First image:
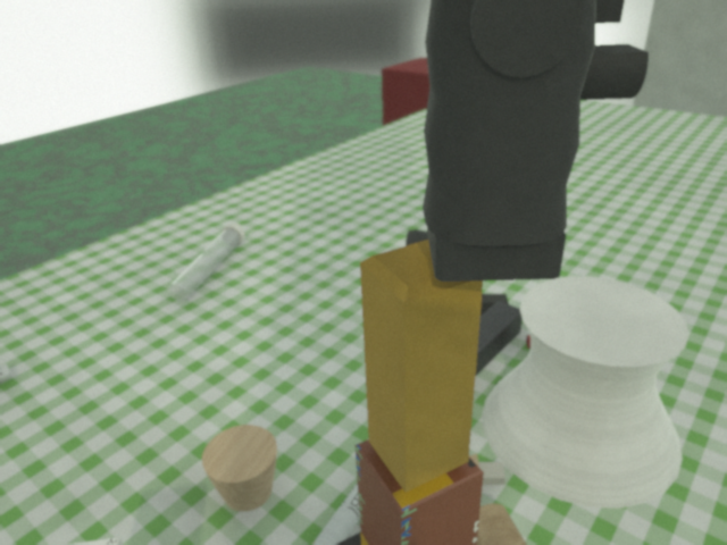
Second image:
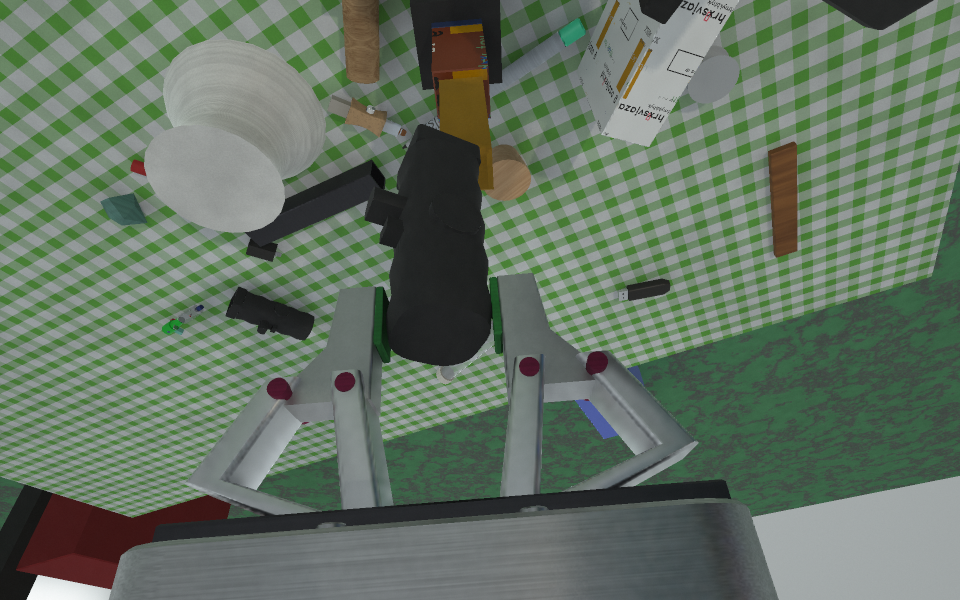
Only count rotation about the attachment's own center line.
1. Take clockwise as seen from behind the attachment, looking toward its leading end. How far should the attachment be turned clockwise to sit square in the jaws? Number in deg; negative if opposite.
-29

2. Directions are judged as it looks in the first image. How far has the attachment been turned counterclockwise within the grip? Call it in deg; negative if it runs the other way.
-29

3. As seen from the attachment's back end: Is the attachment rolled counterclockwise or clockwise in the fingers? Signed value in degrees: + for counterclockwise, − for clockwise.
-29

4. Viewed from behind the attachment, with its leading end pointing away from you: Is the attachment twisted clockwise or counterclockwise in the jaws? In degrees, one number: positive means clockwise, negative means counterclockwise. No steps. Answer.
29

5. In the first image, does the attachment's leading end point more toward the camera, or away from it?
Away
